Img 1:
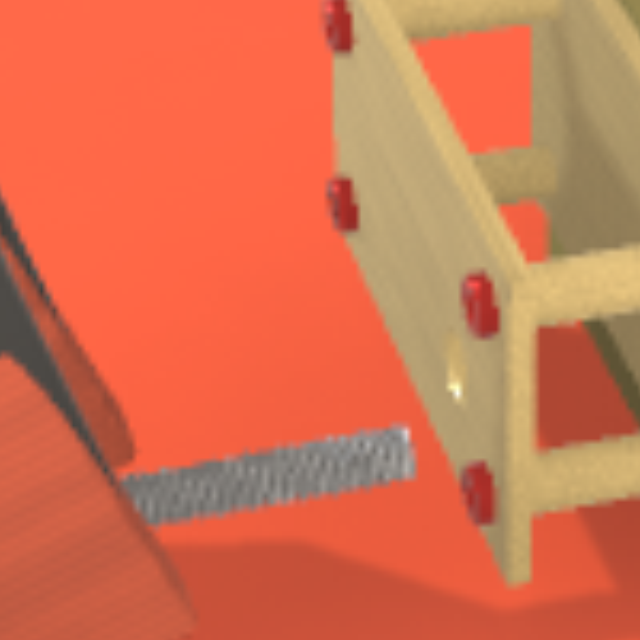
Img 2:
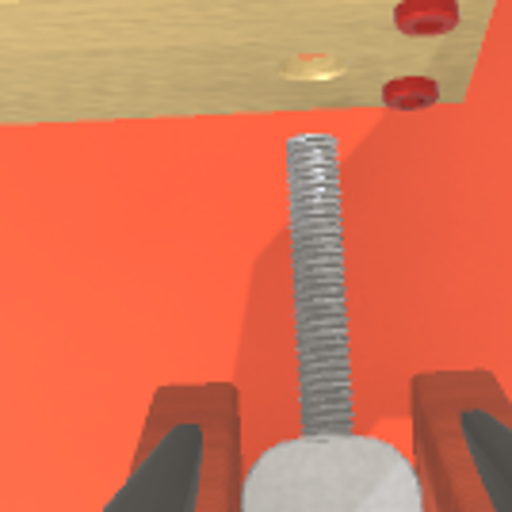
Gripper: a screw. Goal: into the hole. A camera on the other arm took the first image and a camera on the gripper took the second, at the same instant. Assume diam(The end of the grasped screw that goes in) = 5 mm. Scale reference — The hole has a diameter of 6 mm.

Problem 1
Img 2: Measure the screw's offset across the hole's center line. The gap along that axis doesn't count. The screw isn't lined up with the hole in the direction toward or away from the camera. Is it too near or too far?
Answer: Too far
